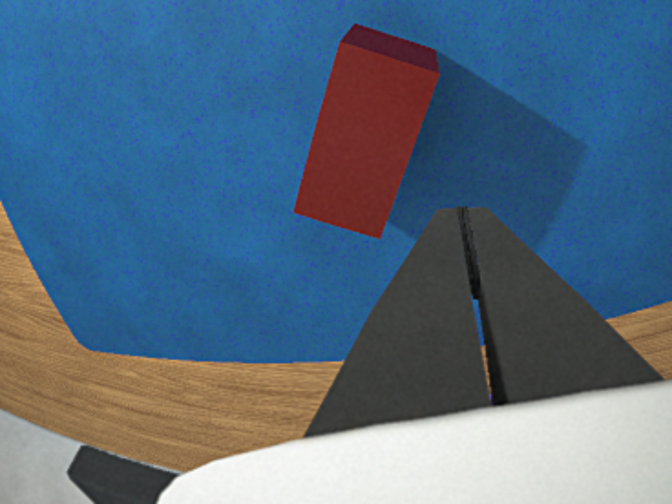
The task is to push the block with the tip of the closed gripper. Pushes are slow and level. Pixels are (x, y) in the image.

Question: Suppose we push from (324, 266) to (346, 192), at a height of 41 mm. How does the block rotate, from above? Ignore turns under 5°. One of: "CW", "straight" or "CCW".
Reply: straight
